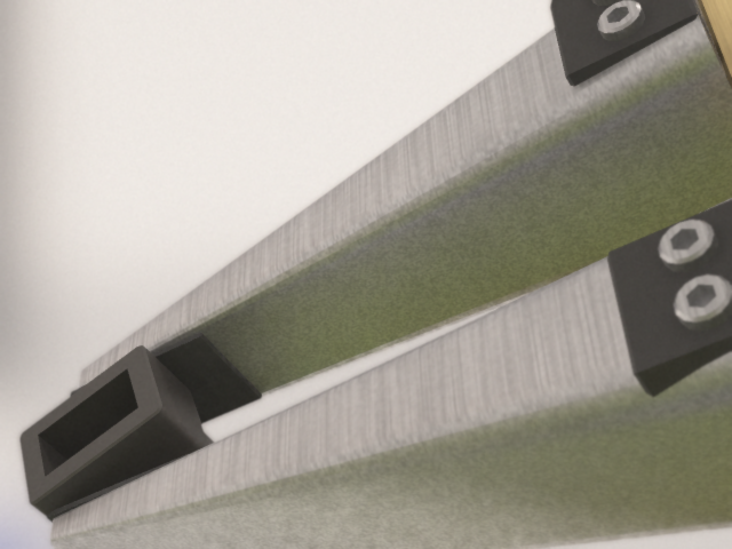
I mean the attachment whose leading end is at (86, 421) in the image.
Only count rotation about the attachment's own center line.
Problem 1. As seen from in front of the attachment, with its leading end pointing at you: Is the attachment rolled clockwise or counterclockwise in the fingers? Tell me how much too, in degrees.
Counterclockwise, 19°
